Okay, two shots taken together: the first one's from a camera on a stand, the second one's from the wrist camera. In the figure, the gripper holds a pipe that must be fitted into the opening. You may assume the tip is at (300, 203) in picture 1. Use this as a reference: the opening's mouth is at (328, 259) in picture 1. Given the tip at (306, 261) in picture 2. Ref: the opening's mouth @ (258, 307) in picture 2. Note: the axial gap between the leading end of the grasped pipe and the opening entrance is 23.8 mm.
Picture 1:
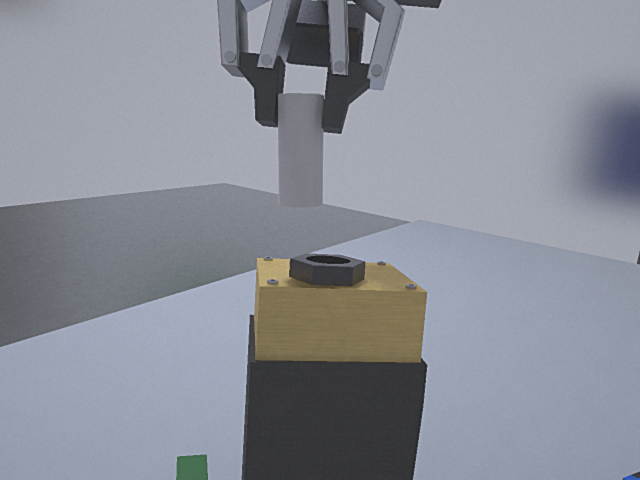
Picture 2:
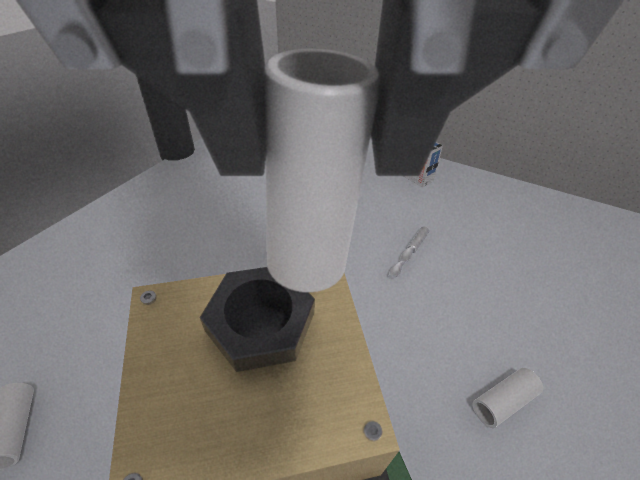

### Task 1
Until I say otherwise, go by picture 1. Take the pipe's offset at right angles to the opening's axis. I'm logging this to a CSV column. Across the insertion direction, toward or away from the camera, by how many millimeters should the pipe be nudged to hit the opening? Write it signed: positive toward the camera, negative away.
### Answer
2

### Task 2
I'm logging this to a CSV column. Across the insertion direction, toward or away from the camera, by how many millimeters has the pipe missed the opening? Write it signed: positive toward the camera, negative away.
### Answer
-2

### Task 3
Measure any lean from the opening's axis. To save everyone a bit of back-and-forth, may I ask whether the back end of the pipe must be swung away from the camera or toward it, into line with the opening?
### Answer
Away

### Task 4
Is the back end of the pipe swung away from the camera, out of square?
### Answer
No

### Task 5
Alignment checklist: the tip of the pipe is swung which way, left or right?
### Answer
right
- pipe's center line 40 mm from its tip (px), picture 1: (300, 110)
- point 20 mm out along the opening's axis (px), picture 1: (331, 214)
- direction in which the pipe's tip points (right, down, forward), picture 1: [-0.01, 0.97, 0.23]
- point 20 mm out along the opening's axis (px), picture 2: (252, 265)
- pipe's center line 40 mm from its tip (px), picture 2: (320, 106)
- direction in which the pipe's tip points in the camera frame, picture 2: [-0.09, 0.73, 0.68]
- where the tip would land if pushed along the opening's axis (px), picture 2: (305, 311)
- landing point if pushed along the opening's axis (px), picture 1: (297, 256)
